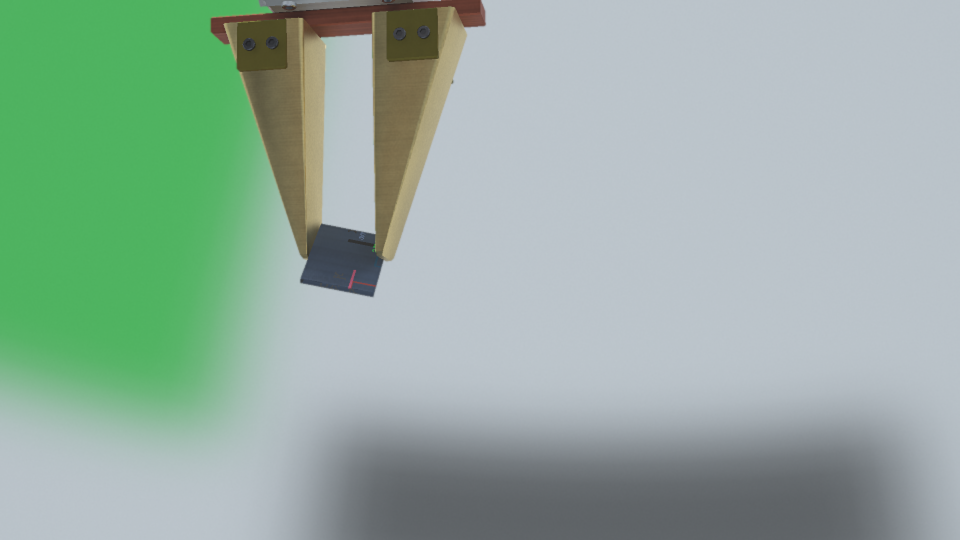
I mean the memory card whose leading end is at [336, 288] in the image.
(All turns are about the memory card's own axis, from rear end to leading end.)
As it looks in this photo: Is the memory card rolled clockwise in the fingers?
yes
